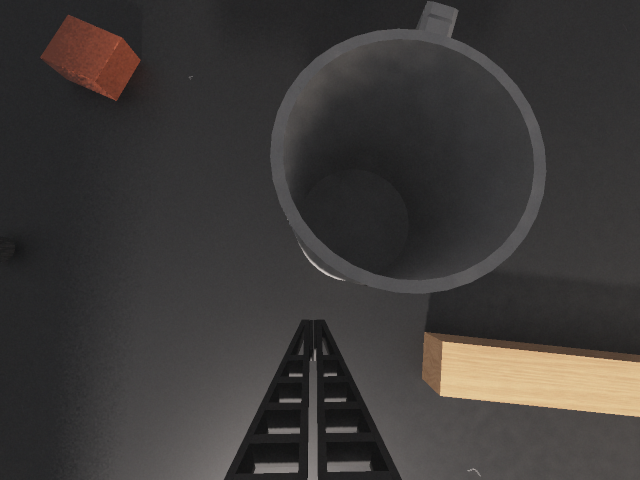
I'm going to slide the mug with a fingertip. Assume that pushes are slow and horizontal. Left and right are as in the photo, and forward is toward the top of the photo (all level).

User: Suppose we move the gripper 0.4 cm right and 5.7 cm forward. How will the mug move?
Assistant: It slides, and turns clockwise by about 25° (seen from above).
